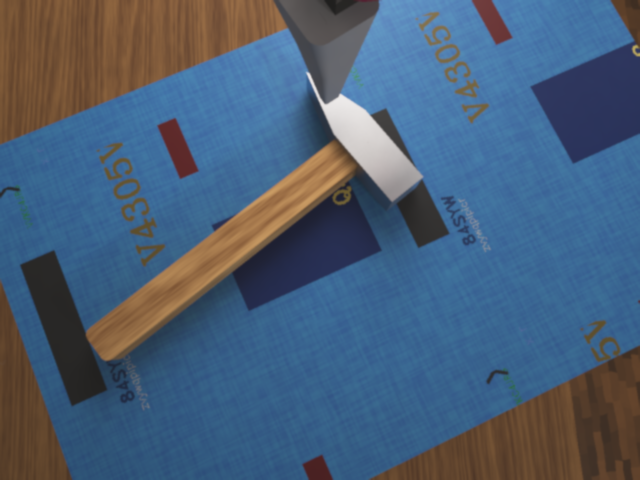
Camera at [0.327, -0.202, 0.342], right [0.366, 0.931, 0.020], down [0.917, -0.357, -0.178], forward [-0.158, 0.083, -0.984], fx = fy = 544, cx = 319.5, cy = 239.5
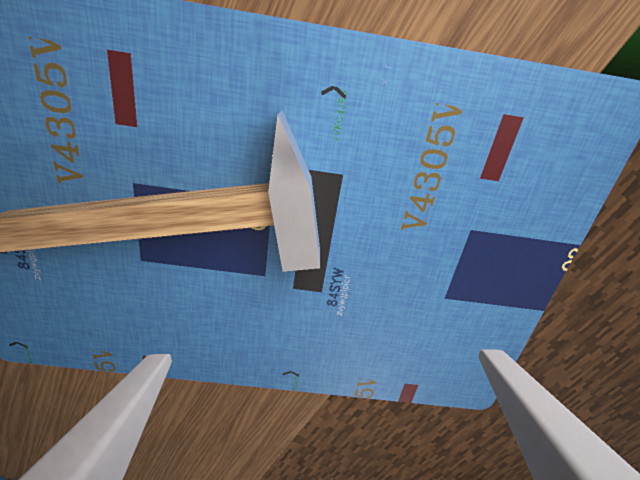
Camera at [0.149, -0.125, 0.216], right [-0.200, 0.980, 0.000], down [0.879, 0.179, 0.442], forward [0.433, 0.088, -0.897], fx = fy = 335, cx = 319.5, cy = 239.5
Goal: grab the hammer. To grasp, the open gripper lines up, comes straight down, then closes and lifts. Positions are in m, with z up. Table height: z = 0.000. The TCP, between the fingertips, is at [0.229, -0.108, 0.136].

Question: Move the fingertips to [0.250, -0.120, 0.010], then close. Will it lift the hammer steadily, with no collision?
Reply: Yes.

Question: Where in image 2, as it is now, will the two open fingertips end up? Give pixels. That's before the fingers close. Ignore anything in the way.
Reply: [226, 238] and [371, 236]
